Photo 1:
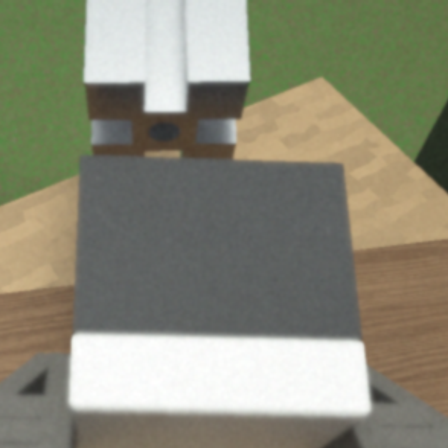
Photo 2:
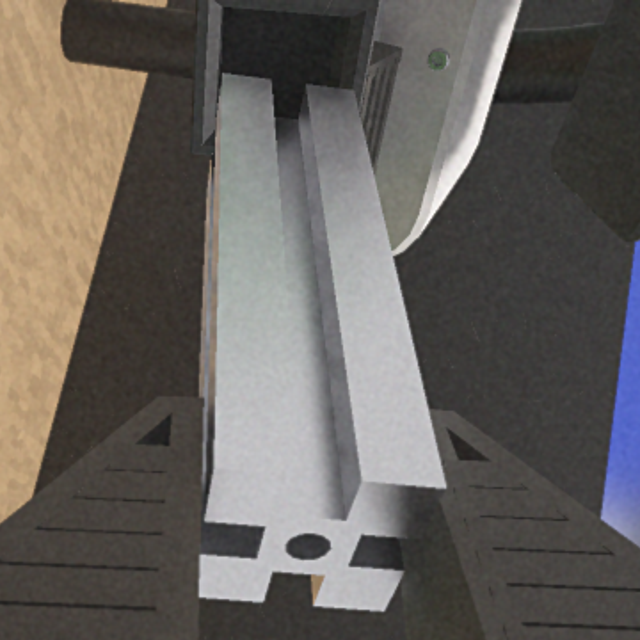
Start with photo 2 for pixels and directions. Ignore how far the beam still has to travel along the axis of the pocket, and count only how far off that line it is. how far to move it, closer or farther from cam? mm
closer, 3.8 mm

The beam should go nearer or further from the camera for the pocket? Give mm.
Nearer, 3.8 mm.

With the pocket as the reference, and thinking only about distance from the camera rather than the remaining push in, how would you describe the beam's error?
Further from the camera than the target

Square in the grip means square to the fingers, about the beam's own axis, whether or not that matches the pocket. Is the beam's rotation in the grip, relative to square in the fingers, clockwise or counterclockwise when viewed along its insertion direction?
Clockwise

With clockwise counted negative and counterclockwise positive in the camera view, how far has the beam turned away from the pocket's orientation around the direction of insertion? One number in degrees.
-4°

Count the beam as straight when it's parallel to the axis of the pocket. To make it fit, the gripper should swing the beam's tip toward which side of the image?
Right

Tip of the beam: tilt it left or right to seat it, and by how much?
Right by 2°

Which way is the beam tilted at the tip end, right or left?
Left
